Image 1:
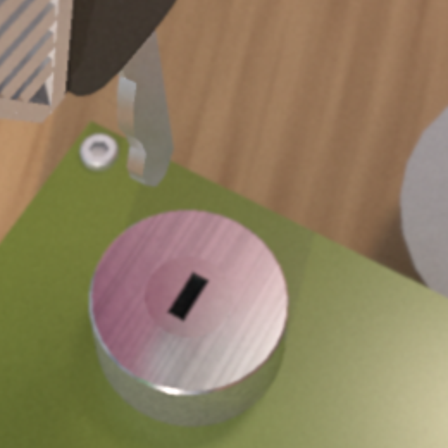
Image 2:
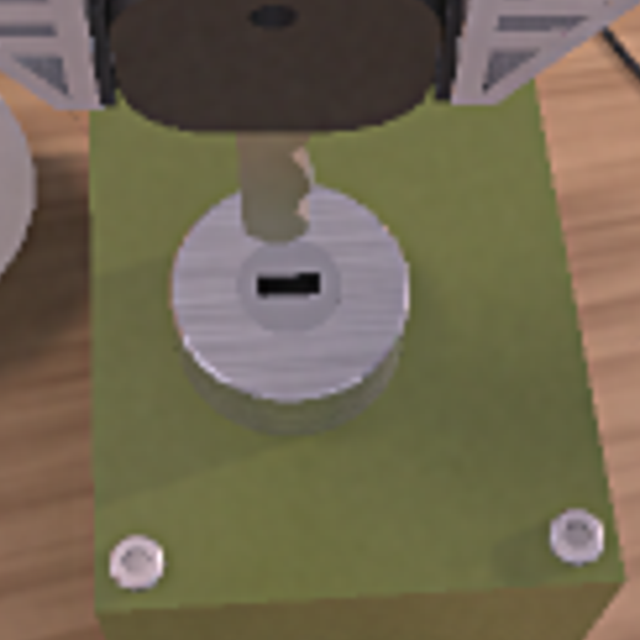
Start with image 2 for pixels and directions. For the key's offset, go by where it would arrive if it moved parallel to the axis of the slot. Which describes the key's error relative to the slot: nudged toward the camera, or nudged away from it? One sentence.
It's nudged toward the camera.
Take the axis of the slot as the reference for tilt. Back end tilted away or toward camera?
toward
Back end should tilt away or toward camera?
away
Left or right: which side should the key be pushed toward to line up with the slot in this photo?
right
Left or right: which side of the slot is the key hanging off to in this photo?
left
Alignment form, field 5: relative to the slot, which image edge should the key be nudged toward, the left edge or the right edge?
Right edge
